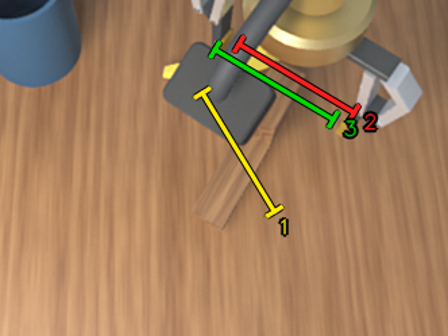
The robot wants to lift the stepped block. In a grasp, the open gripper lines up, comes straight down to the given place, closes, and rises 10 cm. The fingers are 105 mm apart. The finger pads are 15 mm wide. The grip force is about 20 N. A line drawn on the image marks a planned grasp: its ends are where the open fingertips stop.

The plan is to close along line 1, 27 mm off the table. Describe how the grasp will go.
The fingers miss it, and close on air.
